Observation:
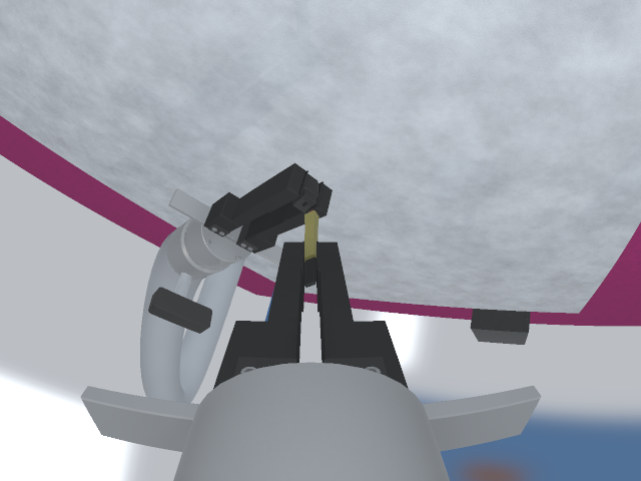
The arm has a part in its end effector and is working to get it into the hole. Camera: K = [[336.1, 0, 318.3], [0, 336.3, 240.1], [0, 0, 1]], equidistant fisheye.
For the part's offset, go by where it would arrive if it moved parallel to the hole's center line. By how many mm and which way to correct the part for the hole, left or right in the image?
5 mm left
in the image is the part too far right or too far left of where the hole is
too far right
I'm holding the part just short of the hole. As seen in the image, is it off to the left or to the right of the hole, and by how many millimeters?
To the right, 5 mm
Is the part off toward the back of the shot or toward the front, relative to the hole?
Toward the back
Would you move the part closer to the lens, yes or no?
Yes
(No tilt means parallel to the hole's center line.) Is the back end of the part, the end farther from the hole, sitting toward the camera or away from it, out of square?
Toward the camera
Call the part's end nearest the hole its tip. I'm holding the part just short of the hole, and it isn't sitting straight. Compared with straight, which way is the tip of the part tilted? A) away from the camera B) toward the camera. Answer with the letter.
A
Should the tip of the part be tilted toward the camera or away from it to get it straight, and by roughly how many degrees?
Toward the camera, 10°
